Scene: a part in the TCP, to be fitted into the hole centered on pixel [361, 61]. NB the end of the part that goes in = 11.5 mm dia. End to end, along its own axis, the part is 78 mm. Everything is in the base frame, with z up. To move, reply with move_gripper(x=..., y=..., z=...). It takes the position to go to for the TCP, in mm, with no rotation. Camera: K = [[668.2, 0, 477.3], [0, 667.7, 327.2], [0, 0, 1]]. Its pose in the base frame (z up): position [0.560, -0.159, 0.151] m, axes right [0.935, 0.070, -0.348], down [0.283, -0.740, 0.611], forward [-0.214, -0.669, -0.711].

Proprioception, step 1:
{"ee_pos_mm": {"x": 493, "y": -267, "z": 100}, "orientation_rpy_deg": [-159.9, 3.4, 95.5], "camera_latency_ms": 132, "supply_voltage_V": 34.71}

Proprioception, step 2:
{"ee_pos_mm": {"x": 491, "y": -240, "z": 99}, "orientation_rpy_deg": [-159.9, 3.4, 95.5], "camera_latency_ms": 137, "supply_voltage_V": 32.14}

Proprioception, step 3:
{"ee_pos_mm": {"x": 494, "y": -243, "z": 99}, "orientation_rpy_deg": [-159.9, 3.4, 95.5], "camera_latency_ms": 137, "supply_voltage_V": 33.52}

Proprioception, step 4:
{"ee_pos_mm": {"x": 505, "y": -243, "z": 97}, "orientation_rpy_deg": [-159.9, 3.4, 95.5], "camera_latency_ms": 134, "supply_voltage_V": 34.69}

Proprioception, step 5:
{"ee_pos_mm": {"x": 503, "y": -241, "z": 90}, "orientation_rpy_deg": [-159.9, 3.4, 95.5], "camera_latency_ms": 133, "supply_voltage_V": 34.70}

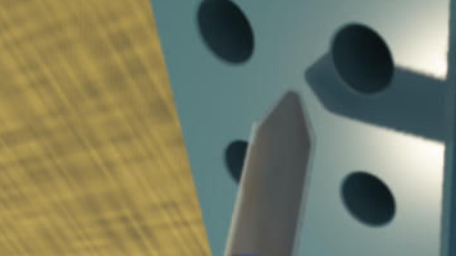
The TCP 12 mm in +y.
move_gripper(x=503, y=-229, z=90)
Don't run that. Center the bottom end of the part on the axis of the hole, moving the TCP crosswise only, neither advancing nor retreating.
move_gripper(x=516, y=-234, z=90)
